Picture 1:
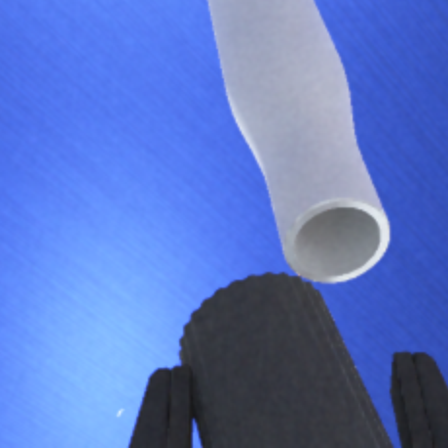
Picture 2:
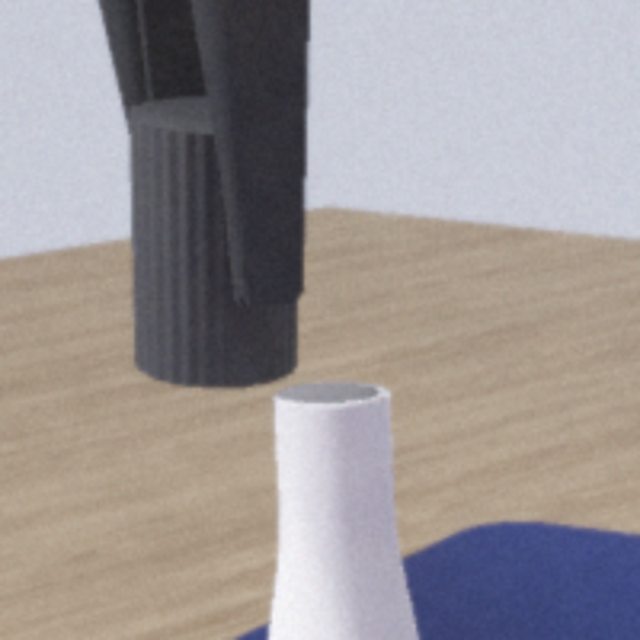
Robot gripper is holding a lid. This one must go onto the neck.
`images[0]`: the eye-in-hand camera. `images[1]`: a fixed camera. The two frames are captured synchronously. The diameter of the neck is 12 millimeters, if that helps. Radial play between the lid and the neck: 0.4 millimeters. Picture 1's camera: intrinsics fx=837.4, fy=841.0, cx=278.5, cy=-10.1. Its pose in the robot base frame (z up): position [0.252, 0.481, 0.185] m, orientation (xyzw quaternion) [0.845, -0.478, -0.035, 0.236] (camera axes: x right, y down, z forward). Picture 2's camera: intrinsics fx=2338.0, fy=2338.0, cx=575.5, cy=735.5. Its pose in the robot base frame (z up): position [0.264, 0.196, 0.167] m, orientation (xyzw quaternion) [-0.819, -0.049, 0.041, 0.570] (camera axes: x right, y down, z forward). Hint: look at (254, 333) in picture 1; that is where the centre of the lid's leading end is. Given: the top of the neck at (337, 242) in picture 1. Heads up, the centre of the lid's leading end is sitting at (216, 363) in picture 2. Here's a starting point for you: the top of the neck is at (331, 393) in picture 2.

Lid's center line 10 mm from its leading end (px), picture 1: (281, 409)
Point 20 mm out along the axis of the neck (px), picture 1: (389, 402)
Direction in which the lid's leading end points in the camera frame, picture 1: [-0.30, -0.40, 0.87]
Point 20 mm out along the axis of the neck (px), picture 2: (322, 197)
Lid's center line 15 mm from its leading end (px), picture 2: (215, 222)
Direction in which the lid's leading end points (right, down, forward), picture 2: [-0.06, 0.89, 0.45]
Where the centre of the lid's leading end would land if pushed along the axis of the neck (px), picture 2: (217, 385)
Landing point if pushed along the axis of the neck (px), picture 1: (251, 316)
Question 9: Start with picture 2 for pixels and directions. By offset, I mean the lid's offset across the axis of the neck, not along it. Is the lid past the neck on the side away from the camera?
Yes
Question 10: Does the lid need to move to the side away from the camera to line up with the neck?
No
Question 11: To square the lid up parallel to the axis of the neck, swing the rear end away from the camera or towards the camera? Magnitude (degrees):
7° away
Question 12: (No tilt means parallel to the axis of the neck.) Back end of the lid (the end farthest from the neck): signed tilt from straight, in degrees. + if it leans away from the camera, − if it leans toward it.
-7°
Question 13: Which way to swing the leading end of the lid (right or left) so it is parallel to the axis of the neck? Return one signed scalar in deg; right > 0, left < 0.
3
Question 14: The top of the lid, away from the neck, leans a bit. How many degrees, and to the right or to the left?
3° to the right
